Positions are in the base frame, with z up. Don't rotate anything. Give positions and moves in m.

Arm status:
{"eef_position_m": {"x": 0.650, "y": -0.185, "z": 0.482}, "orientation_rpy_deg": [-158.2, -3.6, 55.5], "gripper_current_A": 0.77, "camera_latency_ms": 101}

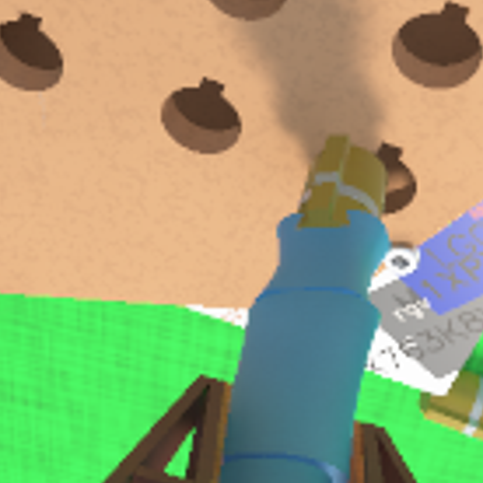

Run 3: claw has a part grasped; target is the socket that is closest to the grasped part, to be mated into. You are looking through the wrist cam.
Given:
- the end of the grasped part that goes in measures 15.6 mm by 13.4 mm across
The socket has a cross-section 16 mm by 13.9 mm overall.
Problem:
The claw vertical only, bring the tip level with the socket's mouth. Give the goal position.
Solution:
{"x": 0.650, "y": -0.185, "z": 0.482}
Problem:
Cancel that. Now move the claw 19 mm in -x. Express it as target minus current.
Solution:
{"x": -0.019, "y": 0.000, "z": 0.000}
